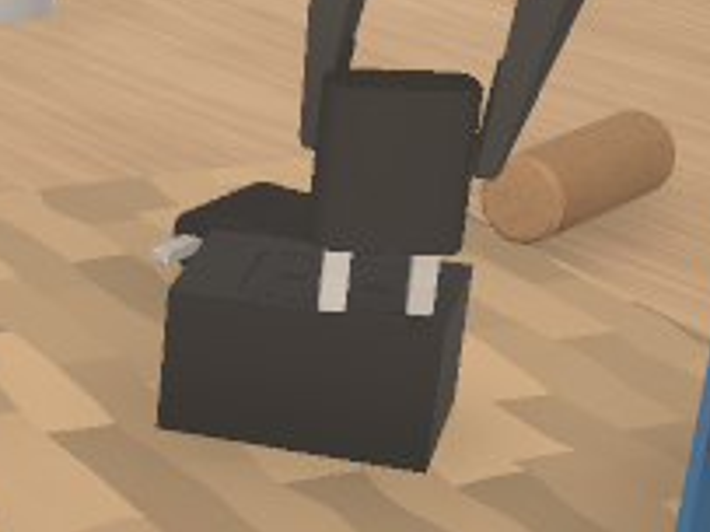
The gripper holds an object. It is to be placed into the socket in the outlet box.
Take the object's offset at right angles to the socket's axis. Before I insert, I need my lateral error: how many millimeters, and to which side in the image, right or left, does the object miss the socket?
11.0 mm, right
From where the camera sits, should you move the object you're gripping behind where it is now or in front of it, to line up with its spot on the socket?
Behind
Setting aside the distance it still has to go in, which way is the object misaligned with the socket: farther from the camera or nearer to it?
Nearer
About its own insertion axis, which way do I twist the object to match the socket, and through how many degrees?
Clockwise, through 17 degrees.
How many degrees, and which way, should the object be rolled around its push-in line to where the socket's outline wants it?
17° clockwise.
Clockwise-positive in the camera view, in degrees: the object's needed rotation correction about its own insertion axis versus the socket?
17°
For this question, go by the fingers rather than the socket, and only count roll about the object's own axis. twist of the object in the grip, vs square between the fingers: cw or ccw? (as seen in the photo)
ccw
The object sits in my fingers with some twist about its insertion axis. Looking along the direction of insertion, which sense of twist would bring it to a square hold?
Clockwise
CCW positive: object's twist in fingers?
+26°
